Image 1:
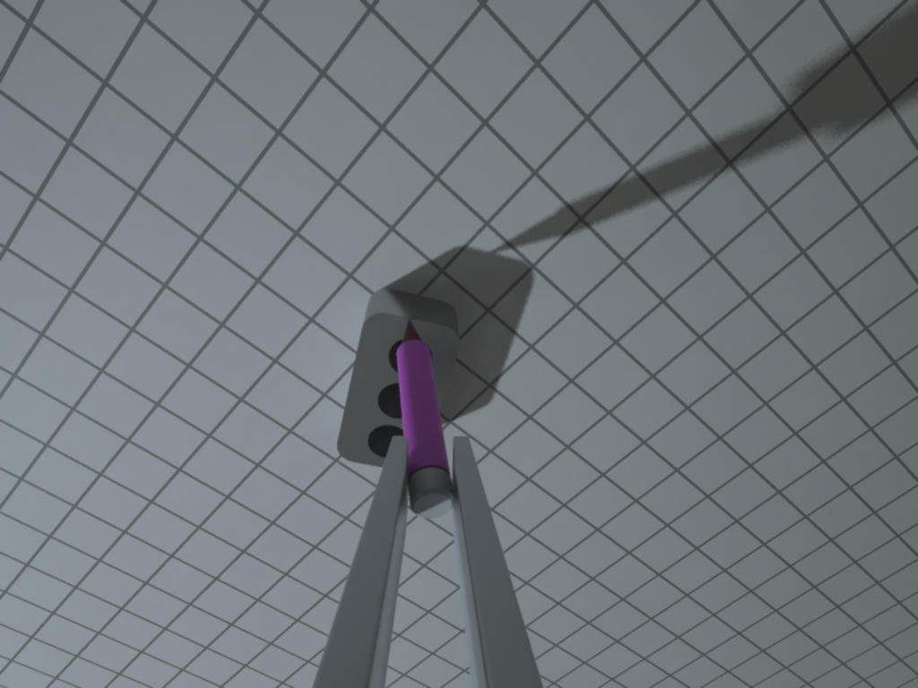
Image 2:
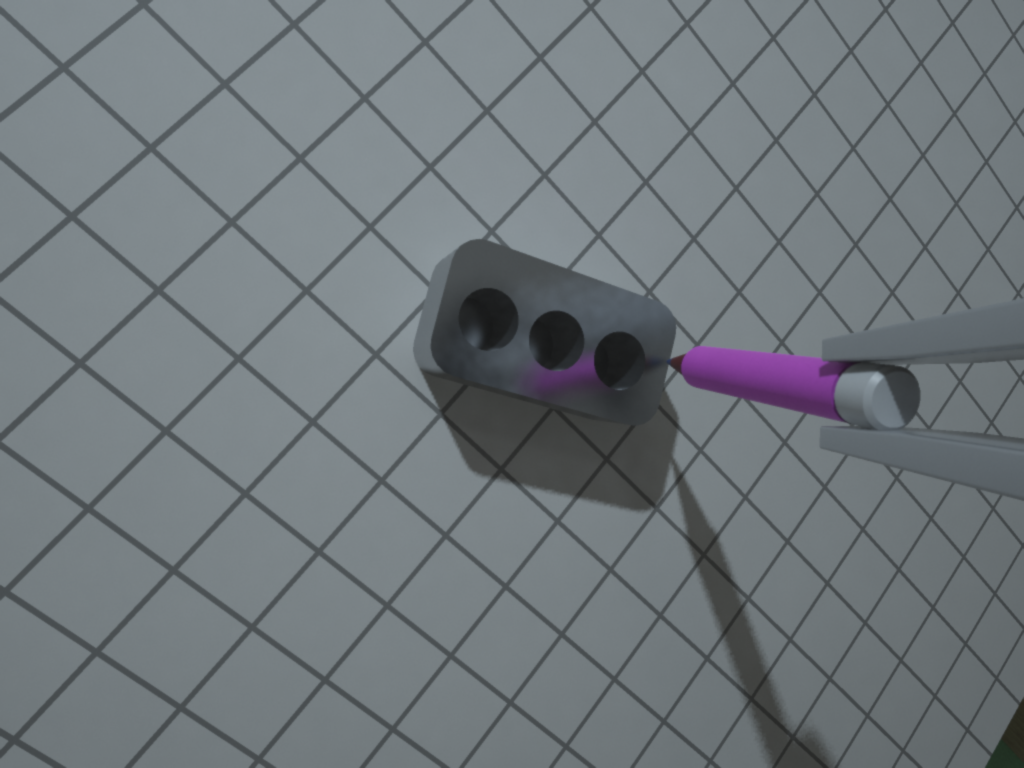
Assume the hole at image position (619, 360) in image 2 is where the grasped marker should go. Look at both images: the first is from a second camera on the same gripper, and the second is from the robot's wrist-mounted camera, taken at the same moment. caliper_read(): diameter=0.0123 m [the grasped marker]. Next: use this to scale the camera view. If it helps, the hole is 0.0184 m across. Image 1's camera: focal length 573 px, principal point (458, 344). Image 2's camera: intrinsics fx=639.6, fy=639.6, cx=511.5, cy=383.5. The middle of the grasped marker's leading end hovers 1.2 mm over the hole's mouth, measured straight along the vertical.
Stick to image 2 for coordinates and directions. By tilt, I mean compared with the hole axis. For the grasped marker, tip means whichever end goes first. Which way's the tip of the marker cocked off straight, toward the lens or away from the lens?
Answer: Away

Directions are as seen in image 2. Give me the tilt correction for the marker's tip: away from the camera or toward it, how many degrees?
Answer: Toward the camera, 8°

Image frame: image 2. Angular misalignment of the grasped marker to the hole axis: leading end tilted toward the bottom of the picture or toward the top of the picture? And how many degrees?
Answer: Up, 5 deg

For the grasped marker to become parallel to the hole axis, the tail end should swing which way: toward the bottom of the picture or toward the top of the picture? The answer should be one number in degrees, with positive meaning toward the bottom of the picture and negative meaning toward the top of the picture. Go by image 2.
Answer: -5

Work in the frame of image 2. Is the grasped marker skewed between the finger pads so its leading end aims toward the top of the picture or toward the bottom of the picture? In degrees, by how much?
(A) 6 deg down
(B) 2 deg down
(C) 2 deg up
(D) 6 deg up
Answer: D

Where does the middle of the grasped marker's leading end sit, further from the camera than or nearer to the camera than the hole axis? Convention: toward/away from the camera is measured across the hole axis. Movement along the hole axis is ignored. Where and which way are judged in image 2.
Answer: Further

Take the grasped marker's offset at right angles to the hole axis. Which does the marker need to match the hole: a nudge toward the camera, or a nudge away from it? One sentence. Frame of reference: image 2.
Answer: It needs a nudge toward the camera.

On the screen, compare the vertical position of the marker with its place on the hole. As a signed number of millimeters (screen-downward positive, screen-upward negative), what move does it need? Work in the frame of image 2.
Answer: -1.0 mm
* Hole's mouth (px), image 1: (410, 357)
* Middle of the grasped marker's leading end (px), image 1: (409, 322)
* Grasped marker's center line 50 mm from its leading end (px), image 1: (419, 403)
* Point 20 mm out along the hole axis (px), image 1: (408, 382)
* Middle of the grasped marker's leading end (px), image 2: (668, 361)
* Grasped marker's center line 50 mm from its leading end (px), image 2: (758, 376)
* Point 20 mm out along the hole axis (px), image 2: (654, 359)
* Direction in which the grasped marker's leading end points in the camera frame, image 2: [-0.21, -0.11, 0.97]
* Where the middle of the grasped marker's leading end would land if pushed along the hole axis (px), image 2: (665, 361)
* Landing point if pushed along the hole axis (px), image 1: (409, 321)

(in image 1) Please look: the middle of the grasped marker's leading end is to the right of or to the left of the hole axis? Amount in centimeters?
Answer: Left, 0.15 cm
